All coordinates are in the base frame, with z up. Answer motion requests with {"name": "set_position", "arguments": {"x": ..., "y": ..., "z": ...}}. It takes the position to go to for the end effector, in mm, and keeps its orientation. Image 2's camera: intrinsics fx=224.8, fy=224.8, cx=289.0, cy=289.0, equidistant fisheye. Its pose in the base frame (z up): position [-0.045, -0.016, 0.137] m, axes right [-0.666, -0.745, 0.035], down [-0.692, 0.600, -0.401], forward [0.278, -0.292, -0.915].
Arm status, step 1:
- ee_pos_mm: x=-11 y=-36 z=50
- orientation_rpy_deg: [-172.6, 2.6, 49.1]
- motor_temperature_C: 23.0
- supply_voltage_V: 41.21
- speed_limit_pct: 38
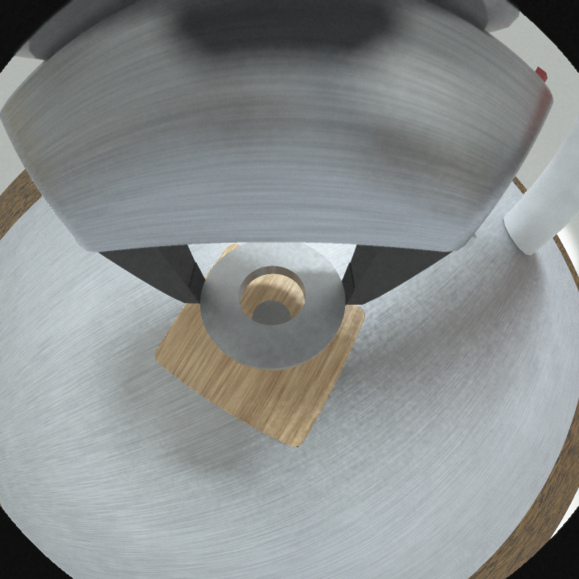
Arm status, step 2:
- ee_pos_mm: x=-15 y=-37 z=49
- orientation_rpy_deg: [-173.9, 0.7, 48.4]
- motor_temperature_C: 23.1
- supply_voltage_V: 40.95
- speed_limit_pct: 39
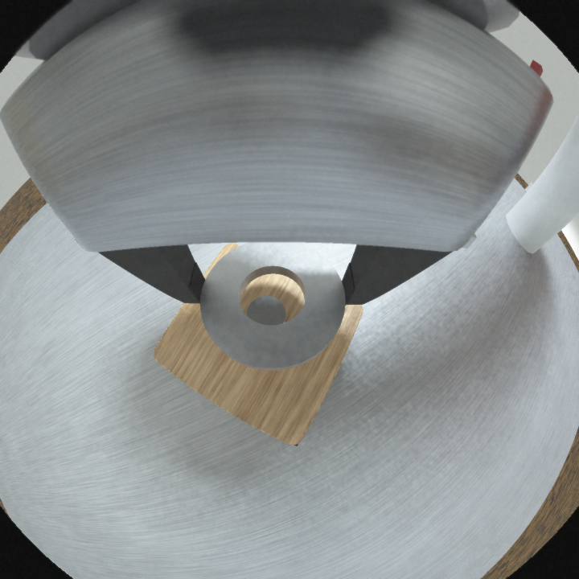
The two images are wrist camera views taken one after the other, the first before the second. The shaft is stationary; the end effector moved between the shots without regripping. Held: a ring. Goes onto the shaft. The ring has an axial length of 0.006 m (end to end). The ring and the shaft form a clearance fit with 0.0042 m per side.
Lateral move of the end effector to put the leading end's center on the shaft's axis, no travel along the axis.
{"name": "set_position", "arguments": {"x": -14, "y": -33, "z": 49}}
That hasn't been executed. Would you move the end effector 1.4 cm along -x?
{"name": "set_position", "arguments": {"x": -29, "y": -37, "z": 49}}
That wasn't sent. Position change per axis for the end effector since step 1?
x=-4 y=-1 z=-1
